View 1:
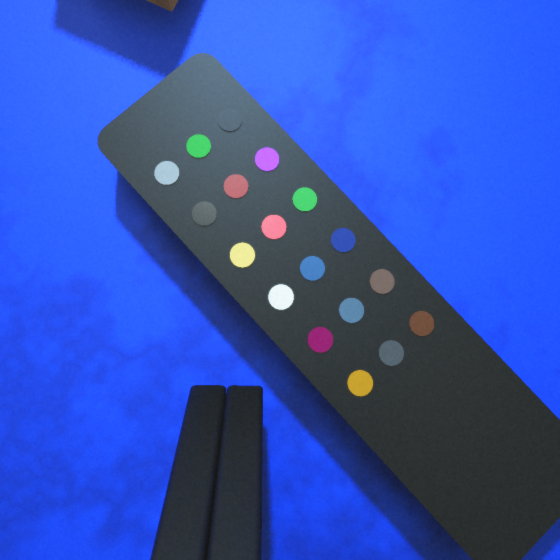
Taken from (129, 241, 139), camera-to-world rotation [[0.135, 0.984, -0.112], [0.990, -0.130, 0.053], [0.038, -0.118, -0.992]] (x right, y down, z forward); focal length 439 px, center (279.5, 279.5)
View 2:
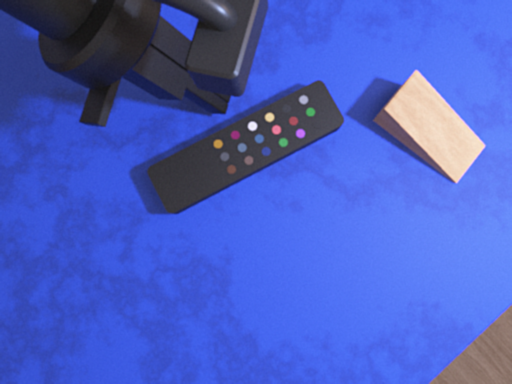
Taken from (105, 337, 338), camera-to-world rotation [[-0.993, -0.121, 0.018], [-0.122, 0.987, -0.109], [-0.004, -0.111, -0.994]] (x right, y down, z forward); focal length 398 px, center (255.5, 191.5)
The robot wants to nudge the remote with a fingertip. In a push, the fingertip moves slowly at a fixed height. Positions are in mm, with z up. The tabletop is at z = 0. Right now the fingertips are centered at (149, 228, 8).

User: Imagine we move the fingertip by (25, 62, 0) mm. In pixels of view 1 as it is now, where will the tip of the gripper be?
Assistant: (450, 462)

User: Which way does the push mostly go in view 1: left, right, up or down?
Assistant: right

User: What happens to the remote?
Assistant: It slides, and turns counterclockwise by about 15° (seen from above).

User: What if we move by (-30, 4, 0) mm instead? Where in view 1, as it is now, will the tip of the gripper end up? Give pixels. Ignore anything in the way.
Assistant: (228, 304)

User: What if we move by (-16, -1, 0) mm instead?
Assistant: (219, 352)
